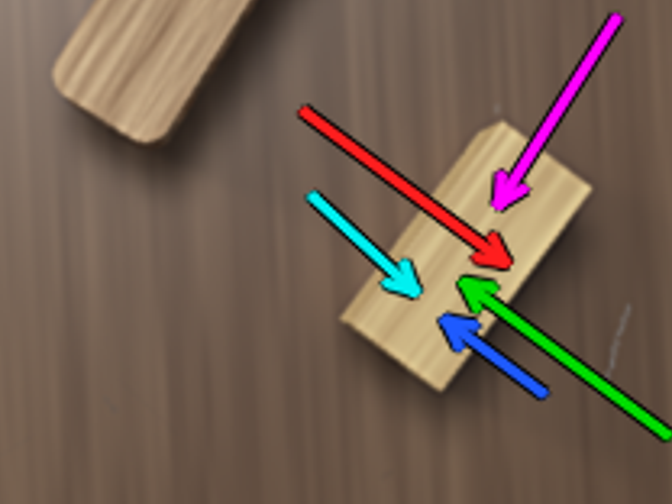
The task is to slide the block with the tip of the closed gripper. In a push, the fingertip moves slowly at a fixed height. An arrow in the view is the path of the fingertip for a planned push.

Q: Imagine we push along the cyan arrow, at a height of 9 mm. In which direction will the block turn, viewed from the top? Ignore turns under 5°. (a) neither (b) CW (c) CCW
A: c
